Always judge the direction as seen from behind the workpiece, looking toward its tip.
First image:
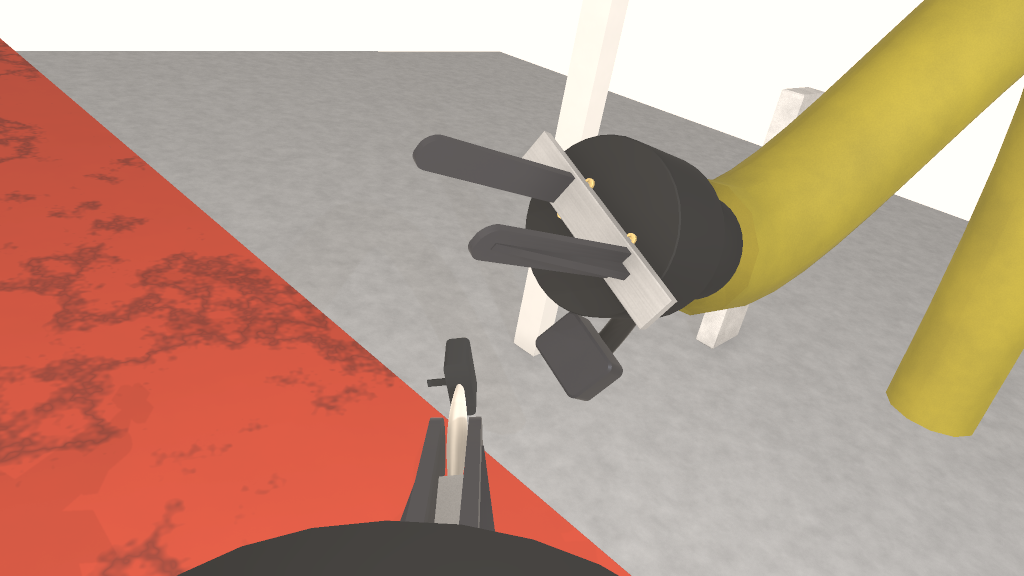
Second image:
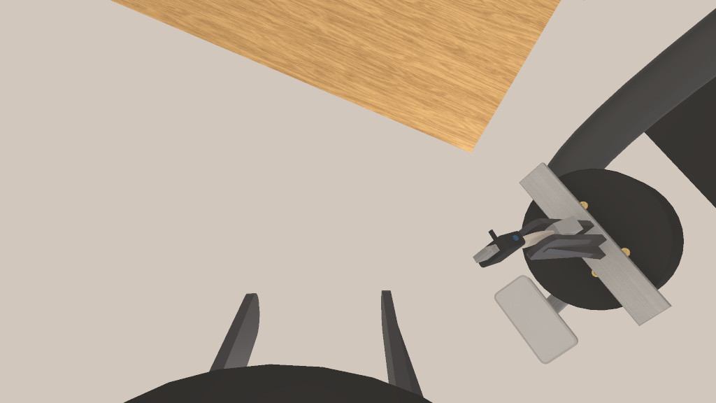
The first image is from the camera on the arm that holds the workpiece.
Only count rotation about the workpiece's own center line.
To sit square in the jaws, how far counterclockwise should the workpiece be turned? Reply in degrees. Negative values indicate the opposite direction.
-6
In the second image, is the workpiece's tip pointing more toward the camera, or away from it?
Toward
